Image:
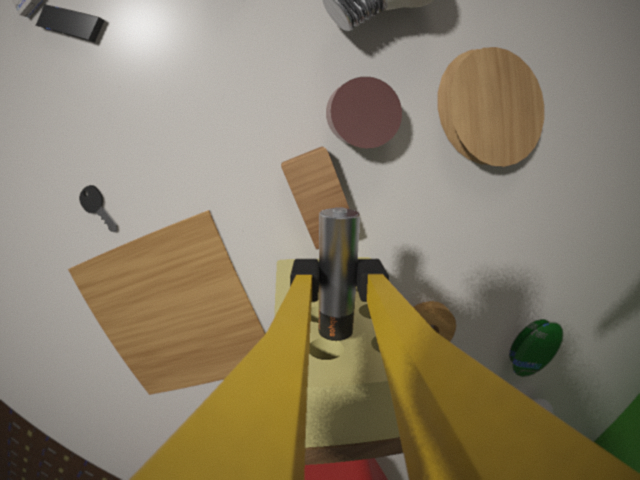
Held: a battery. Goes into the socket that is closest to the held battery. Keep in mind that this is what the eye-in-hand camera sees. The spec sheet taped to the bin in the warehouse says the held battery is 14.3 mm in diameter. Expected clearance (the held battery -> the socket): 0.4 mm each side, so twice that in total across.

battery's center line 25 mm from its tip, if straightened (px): [337, 277]
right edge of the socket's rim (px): [344, 349]
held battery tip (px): [335, 331]
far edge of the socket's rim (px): [326, 337]
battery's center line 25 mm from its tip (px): [337, 277]
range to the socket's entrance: 13.9 cm
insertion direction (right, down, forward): [-0.01, 0.94, 0.34]
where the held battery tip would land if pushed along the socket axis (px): [335, 343]
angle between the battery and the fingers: 84 degrees

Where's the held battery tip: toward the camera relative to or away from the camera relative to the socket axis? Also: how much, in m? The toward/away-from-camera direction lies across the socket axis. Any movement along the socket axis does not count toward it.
0.0034 m away
